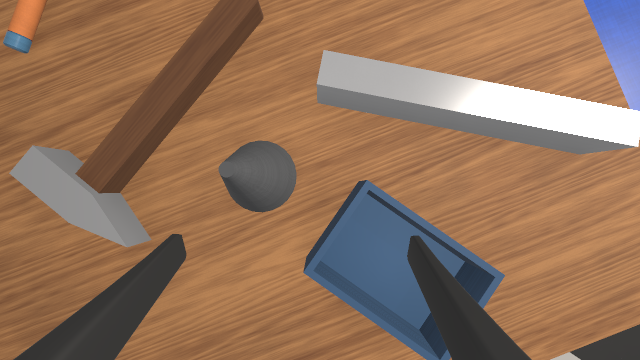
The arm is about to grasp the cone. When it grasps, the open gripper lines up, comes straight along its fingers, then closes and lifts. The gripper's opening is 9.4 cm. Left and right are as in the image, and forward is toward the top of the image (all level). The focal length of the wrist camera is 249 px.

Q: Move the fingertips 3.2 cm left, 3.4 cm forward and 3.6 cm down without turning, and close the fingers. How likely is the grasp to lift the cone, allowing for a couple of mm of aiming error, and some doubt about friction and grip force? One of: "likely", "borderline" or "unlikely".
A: likely

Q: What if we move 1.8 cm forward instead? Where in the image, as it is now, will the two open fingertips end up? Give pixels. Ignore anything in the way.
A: [184, 203] and [407, 204]

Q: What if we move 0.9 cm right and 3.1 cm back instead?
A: [203, 320] and [430, 322]

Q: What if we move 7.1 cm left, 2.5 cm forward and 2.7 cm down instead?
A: [81, 185] and [257, 186]

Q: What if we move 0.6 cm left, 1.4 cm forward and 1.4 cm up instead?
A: [149, 215] and [406, 216]

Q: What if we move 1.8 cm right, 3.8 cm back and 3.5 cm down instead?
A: [250, 298] and [419, 300]

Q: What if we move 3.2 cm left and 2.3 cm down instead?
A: [145, 234] and [329, 236]
